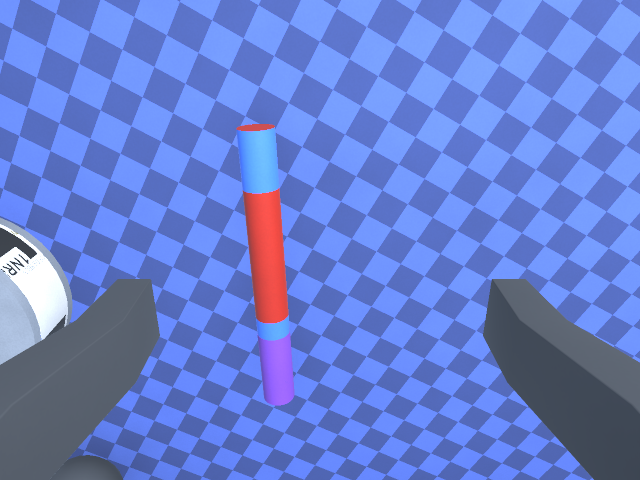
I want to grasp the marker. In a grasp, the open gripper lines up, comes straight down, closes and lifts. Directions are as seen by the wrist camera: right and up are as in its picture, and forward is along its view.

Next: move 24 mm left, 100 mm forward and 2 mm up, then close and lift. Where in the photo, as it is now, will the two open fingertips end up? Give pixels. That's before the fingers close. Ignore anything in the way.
(177, 274) and (365, 274)

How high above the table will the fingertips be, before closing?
5 mm

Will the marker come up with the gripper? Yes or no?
Yes

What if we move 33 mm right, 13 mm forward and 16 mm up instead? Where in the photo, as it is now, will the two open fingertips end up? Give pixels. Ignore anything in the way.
(280, 250) and (582, 250)

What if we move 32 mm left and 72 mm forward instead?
(137, 284) and (352, 284)

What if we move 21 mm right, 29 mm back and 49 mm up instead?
(208, 96) and (630, 95)
